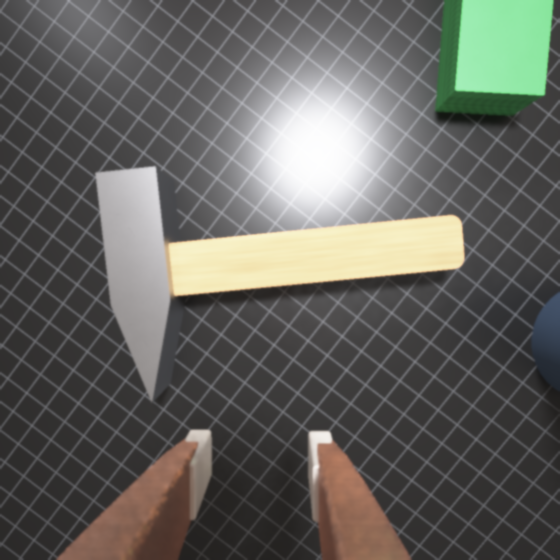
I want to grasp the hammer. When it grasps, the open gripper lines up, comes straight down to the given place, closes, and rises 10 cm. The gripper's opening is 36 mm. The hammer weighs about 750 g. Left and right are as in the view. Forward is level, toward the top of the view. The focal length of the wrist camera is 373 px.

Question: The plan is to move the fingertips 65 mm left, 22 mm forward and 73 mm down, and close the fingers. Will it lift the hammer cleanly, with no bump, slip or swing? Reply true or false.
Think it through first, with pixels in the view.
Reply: Open fingertips: [122, 349] and [185, 350]
Their height above the table: 12 mm
Way in: clear.
The fingers overlap it by 19 mm from their tips.
Width at the pads: 18 mm
Once gripped, the pads press on it about 15° from head-on.
Weight: about 750 g
Center of mass: [160, 263], 48 mm horizontally from the middle of where it's gripped
That's more twist than the pads can resist.
Answer: false

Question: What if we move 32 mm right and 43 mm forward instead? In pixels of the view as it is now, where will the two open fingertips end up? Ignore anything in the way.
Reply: [297, 339] and [396, 339]
